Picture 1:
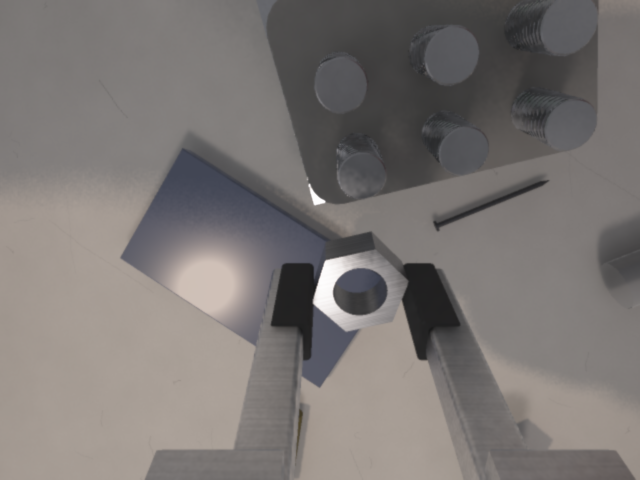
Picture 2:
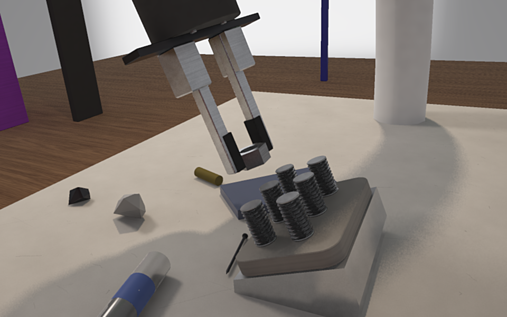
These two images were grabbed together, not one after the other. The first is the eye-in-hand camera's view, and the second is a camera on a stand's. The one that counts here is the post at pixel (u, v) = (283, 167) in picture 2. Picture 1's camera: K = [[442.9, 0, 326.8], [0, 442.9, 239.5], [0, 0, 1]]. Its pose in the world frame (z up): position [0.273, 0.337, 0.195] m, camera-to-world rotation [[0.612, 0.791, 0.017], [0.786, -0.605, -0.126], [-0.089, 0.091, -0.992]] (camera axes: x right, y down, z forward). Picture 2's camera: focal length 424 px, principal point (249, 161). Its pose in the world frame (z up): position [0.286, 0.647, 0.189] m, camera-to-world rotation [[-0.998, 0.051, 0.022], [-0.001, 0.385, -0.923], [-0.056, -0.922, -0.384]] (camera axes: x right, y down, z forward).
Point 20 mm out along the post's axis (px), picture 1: (367, 199)
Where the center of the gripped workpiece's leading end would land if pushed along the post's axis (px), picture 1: (356, 260)
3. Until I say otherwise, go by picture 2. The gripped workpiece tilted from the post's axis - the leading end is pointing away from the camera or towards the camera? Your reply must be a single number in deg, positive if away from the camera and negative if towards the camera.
1
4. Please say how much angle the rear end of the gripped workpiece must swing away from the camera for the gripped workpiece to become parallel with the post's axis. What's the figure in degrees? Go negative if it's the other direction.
1
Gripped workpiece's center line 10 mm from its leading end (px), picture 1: (359, 286)
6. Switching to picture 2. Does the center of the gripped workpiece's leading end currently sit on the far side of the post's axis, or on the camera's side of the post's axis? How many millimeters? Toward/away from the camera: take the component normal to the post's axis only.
21.5 mm to the far side
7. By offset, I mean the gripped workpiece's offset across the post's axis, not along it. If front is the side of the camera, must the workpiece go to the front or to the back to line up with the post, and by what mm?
To the front, 21.5 mm.
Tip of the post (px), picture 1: (362, 176)
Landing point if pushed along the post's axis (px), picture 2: (257, 171)
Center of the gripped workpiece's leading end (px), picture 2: (254, 163)
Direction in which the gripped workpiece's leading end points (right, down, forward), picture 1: [0.00, -0.41, 0.91]
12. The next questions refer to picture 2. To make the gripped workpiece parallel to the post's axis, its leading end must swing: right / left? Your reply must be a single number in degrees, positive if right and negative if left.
1
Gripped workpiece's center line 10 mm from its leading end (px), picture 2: (250, 152)
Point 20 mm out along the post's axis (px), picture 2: (274, 144)
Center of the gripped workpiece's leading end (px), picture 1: (357, 270)
